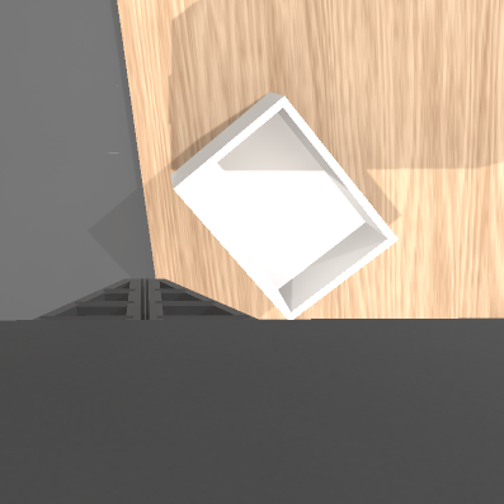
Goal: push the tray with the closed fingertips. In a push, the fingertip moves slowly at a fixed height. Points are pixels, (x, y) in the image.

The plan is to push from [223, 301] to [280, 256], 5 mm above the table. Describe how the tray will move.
It slides, and turns counterclockwise by about 30° (seen from above).
